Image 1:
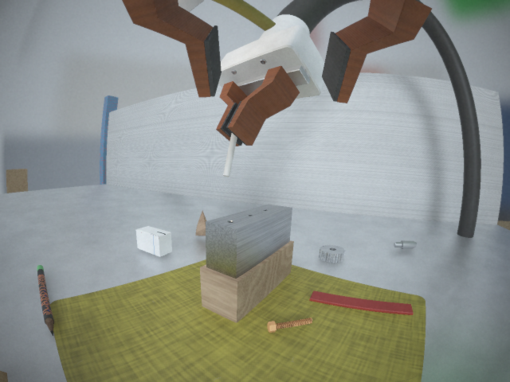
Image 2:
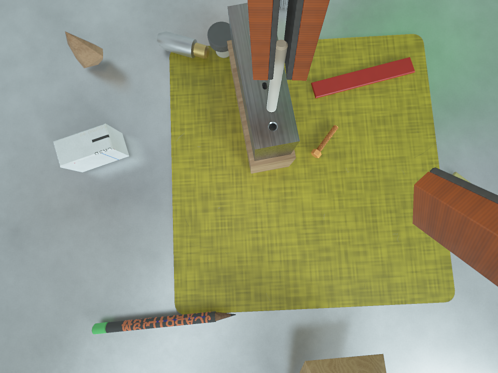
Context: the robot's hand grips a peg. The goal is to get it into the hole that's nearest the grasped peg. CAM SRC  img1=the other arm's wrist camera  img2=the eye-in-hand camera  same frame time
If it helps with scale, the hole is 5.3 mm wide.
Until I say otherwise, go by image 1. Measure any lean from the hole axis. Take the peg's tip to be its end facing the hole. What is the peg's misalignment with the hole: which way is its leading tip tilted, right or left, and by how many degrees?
Left, 9 degrees
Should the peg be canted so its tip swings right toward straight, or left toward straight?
Right
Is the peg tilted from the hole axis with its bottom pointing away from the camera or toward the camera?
toward
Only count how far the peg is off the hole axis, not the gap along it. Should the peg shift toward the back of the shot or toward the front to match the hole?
Toward the front
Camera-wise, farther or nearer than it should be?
Farther
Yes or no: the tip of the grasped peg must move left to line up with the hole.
no
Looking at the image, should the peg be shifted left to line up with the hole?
No
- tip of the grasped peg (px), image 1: (226, 176)
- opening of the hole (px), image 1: (230, 221)
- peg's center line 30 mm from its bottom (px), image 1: (233, 137)
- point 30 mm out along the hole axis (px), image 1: (231, 182)
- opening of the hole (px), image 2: (272, 126)
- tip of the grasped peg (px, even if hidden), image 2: (271, 108)
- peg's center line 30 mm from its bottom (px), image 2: (278, 63)
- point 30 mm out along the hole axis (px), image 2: (277, 107)
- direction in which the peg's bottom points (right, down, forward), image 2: [0.00, 0.29, 0.96]
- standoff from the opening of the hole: 3.4 cm
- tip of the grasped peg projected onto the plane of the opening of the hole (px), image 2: (267, 130)
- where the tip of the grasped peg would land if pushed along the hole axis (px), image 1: (225, 221)
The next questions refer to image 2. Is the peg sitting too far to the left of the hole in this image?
Yes
